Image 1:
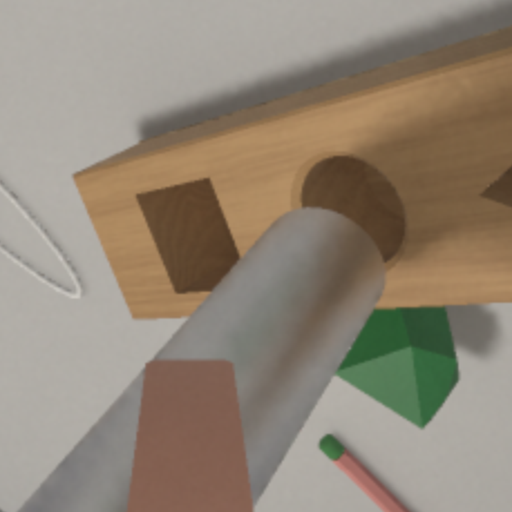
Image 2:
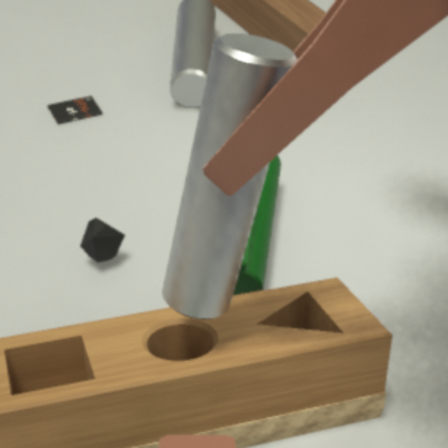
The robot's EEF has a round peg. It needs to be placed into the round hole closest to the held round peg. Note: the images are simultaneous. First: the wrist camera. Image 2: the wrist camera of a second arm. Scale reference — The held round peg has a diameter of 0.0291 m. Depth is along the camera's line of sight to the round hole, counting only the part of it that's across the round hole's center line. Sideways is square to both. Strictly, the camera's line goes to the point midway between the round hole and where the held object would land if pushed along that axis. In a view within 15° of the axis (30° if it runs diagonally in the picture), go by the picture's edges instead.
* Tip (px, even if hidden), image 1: (324, 261)
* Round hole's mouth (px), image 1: (346, 215)
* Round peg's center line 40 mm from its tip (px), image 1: (248, 365)
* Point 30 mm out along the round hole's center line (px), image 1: (271, 267)
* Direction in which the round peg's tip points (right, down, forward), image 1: [0.49, -0.49, 0.72]
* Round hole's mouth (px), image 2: (180, 338)
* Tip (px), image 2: (195, 301)
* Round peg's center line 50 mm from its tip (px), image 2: (221, 194)
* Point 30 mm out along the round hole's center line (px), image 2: (177, 278)
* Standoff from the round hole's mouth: 20.1 mm
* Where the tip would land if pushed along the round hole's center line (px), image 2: (196, 340)
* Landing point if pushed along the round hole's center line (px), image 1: (372, 226)
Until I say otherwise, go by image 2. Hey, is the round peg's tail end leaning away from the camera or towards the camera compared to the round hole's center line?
Towards
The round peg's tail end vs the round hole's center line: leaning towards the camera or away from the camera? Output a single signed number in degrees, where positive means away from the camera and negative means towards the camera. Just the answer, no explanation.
-4
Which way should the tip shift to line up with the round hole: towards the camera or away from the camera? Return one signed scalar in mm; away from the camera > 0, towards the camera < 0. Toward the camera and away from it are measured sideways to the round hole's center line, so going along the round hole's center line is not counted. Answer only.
2.0
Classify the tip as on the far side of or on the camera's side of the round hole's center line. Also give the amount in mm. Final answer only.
Camera's side, 2.0 mm
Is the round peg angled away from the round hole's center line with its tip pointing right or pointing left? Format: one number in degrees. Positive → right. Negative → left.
-13
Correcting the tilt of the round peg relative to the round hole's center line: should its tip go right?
Yes
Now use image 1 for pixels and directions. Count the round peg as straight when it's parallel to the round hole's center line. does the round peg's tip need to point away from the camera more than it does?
no
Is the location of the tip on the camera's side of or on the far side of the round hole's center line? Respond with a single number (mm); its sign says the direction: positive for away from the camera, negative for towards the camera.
-4.6
